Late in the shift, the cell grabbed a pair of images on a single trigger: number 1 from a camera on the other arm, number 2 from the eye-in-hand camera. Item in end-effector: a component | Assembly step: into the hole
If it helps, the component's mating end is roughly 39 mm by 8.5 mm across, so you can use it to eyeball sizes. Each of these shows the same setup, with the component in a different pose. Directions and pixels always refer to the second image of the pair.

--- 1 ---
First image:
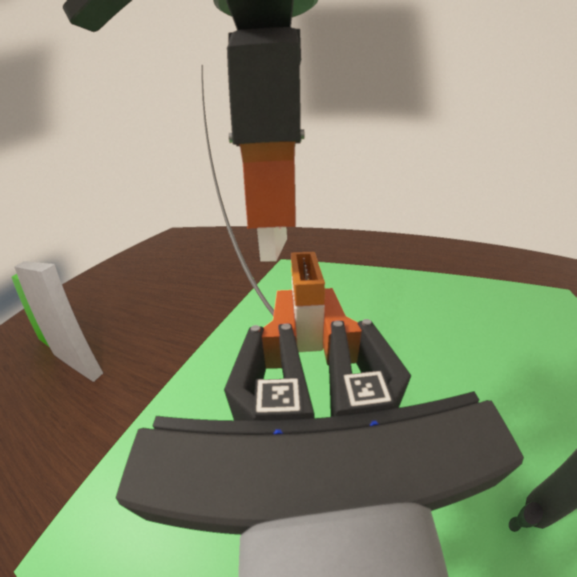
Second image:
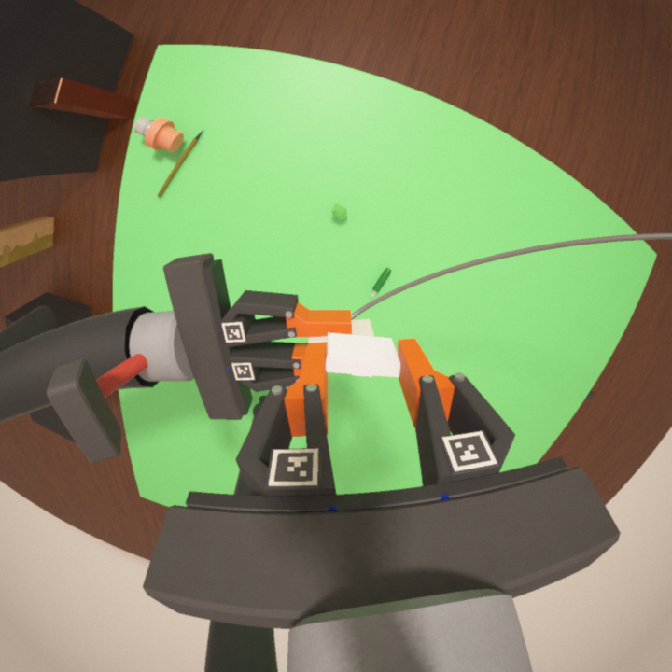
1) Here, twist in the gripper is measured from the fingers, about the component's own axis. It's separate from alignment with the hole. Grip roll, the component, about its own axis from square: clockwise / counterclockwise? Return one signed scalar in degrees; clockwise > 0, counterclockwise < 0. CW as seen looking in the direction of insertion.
9.7

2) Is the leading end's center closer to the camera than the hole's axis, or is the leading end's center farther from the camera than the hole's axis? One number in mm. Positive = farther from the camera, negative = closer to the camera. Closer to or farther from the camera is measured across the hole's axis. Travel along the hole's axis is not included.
-16.5

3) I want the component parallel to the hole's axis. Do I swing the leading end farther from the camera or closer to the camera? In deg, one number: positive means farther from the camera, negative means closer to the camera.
-1.3

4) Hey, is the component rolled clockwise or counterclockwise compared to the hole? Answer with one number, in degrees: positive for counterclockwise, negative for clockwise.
-9.7

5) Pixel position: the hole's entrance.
(343,360)

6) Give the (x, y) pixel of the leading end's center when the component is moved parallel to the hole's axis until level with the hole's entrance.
(358,336)

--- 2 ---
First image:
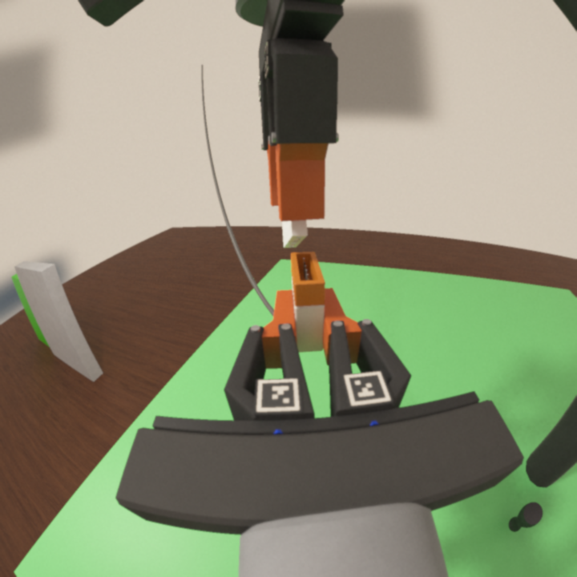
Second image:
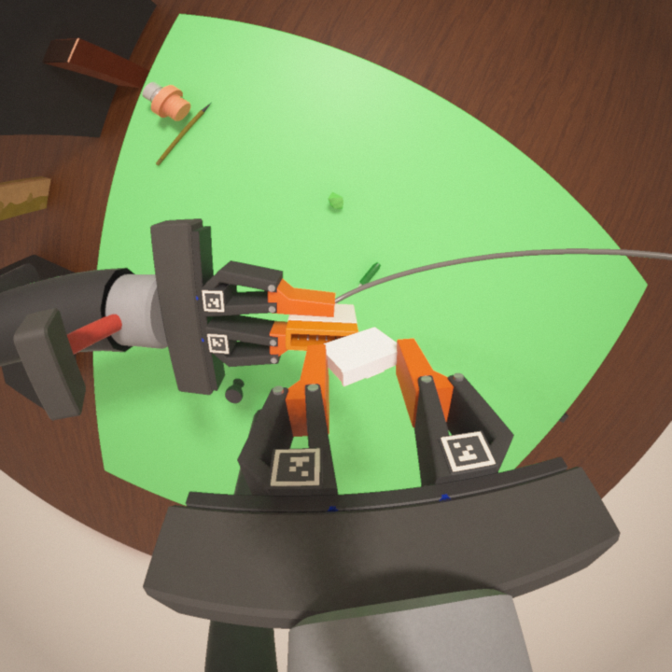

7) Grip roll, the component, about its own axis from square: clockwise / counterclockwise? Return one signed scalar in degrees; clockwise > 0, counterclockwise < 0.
0.7

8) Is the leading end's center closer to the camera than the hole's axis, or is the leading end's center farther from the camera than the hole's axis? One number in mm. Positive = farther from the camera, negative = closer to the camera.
-4.0

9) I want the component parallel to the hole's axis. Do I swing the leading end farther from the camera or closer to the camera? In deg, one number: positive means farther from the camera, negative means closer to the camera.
1.7

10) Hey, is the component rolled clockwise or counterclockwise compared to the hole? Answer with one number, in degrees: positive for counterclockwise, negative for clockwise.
7.2

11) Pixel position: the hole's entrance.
(321,341)

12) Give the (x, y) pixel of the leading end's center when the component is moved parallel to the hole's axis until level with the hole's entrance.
(346,334)

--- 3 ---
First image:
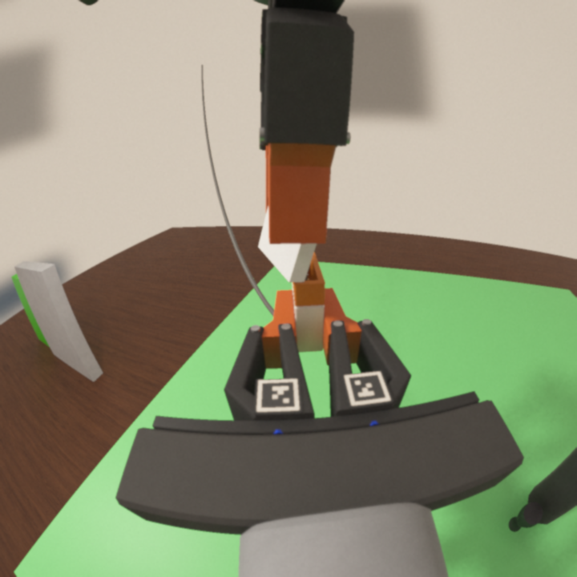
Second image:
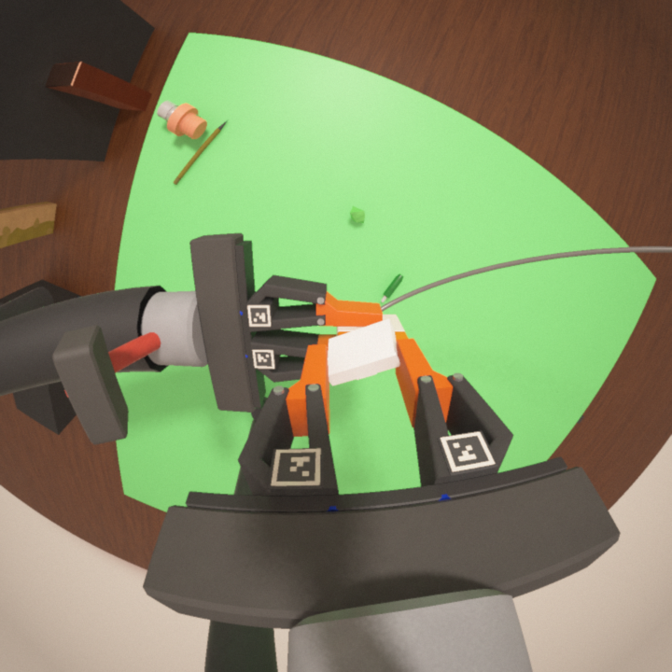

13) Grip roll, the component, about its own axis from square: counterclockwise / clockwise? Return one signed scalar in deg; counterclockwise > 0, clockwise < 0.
22.7

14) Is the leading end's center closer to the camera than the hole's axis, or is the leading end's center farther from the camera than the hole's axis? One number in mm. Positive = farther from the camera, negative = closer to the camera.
-16.9

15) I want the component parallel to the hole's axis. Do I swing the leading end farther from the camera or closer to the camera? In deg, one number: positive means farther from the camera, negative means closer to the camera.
15.8

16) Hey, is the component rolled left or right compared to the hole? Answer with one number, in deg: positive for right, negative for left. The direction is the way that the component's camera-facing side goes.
-26.4

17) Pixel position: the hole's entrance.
(373,350)

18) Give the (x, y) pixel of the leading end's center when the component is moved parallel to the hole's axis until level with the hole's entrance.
(360,329)
